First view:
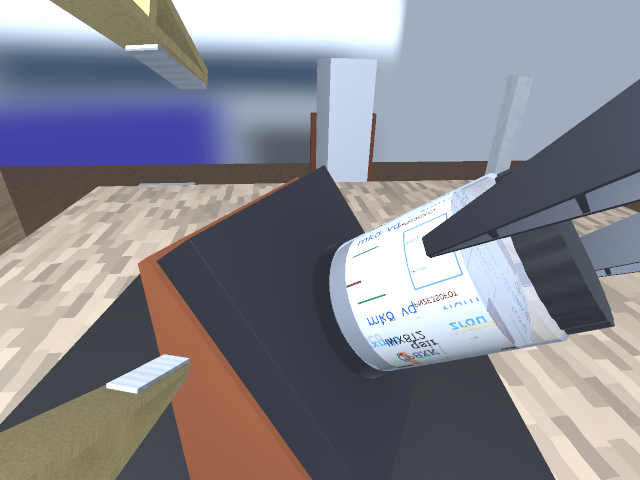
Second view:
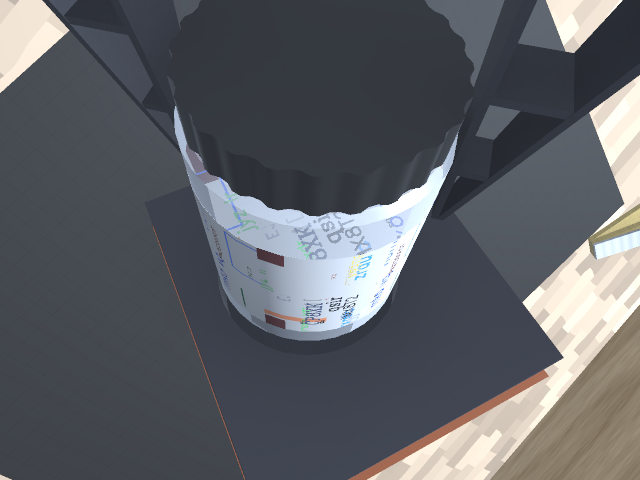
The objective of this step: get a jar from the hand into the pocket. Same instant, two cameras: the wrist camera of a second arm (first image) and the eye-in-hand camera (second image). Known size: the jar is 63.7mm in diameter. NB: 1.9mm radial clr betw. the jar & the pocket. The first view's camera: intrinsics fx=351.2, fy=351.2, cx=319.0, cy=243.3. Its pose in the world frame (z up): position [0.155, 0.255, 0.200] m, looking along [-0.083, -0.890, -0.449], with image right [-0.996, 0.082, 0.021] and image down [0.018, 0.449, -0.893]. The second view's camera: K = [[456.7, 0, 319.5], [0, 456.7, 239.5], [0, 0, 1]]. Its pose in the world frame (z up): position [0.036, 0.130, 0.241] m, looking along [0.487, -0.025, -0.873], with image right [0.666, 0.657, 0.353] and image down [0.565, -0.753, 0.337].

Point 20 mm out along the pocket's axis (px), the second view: [307, 238]
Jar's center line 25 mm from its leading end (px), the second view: [310, 218]
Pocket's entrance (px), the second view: [308, 265]
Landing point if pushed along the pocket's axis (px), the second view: [308, 265]
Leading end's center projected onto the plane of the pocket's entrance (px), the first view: [359, 306]
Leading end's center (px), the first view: [371, 302]
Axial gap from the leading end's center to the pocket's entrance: 7.3 mm
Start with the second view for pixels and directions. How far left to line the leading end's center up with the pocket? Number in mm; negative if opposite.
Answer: 0.0
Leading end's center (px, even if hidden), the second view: [308, 256]
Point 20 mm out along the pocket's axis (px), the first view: [393, 295]
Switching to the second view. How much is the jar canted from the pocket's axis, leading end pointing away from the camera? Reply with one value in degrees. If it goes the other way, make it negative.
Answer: 0
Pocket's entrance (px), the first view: [359, 306]
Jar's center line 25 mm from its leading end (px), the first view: [416, 288]
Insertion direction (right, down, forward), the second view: [0.00, 0.49, 0.87]
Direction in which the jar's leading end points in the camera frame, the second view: [-0.06, 0.50, 0.87]
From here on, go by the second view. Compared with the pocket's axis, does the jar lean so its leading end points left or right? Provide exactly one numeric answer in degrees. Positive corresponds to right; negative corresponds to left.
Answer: -4
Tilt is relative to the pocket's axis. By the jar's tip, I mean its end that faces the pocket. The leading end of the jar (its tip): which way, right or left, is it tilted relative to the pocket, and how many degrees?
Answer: Left, 4°
